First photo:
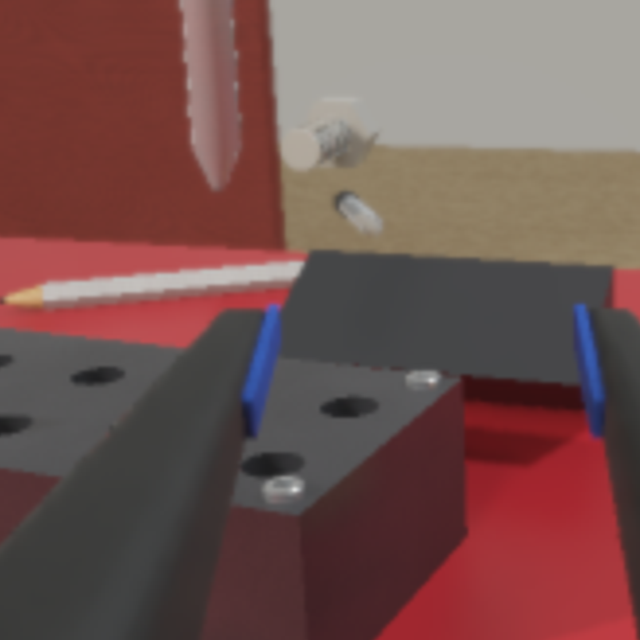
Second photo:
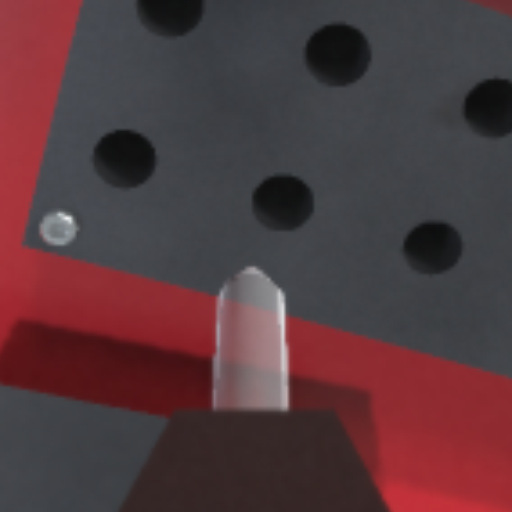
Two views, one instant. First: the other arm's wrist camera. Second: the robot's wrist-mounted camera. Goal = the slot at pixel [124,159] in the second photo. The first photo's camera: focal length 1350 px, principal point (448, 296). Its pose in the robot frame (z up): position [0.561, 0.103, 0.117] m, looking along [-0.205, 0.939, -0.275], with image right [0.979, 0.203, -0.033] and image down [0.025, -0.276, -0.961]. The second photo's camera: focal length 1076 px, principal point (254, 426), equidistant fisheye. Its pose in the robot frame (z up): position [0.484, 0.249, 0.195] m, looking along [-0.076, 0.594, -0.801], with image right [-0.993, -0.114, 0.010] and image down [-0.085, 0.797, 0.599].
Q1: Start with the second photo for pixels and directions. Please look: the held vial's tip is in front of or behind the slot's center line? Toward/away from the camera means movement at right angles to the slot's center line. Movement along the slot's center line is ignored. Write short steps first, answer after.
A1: The second photo: tip at (251, 273), slot at (124, 159)
The first photo: tip at (219, 187), slot at (349, 407)
Let g be the gap along the axis, d the offset away from the second photo's camera, and s the offset to the right in the second photo
s ≈ 20.1 mm
In the second photo it looks 10.4 mm out along the axis: 0.4 g + 0.91 d - 0.13 s = 10.4
In the first photo it looks 38.5 mm out along the axis: 0.94 g + 0.33 d + 0.11 s = 38.5
Solving: g = 39.7 mm, d = -3.2 mm
So: In front
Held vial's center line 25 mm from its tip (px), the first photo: (209, 39)
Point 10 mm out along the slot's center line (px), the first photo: (346, 353)
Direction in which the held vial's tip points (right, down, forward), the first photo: [0.02, 0.96, 0.27]
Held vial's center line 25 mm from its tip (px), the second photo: (250, 384)
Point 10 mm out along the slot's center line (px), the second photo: (118, 184)
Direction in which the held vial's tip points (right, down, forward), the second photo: [0.00, -0.61, 0.79]
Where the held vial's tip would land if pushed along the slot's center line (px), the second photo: (249, 156)
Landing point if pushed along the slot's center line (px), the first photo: (237, 407)

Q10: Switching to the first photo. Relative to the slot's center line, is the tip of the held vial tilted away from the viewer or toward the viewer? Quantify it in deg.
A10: Toward, 1°

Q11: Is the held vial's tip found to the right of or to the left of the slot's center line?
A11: Left

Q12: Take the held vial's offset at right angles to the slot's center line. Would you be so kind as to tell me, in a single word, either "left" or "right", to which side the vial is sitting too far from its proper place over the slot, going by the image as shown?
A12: left
